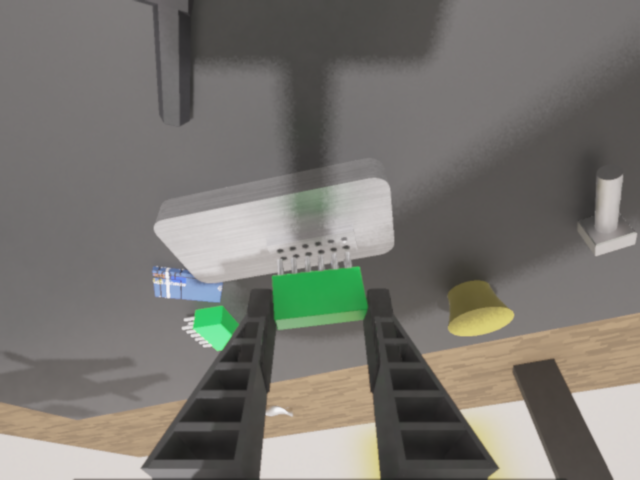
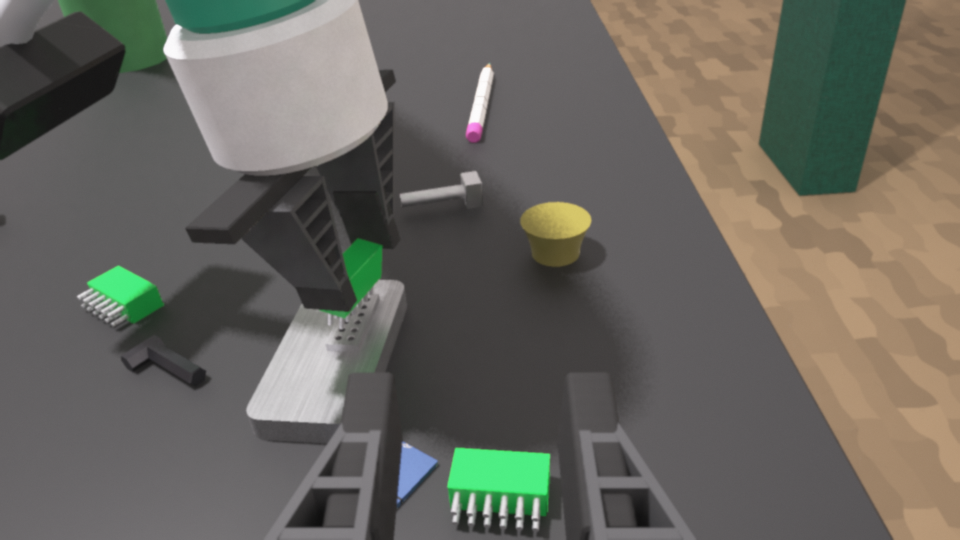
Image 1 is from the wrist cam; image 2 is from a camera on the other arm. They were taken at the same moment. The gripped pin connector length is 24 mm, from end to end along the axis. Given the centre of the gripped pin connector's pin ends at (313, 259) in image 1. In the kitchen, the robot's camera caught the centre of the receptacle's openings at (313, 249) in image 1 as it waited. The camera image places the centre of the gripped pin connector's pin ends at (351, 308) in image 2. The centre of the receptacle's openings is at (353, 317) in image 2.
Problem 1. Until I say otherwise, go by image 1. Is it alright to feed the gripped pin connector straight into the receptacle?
Not yet. Tilt the gripped pin connector's back end 4 degrees left and 9 degrees toward the camera, pivoting on its leading end. Turn it 12 degrees counterclockwise, as seen from its back end. Then guide it straight in.
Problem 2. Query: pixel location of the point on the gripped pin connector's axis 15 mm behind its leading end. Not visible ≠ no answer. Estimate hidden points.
(318, 296)
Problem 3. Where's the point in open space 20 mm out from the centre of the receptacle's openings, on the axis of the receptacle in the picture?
(315, 293)
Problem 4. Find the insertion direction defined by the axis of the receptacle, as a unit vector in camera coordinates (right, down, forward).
[-0.06, -0.77, 0.64]
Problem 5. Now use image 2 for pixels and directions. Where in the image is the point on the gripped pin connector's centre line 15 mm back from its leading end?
(351, 278)
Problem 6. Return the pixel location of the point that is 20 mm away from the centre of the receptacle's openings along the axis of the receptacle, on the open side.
(345, 278)
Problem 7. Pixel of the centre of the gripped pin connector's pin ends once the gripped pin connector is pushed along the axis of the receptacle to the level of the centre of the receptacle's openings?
(353, 318)
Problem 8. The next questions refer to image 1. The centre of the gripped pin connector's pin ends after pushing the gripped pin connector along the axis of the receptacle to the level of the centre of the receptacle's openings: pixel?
(313, 249)
